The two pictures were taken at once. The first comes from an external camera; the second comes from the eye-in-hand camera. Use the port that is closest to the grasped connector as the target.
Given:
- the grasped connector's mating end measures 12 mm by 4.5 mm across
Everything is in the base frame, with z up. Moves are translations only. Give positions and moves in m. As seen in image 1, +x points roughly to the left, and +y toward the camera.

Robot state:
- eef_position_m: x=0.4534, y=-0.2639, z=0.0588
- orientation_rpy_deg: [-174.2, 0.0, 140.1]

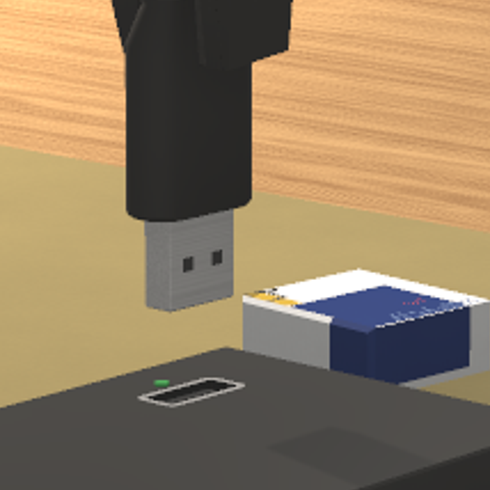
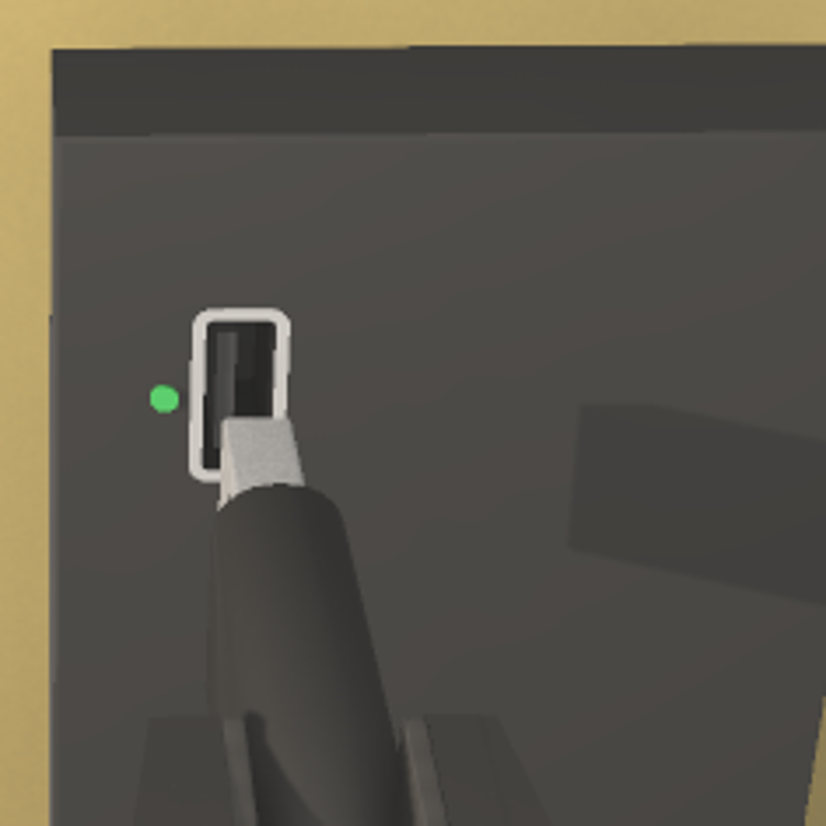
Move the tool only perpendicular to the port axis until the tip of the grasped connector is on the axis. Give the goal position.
x=0.4533, y=-0.2638, z=0.0588
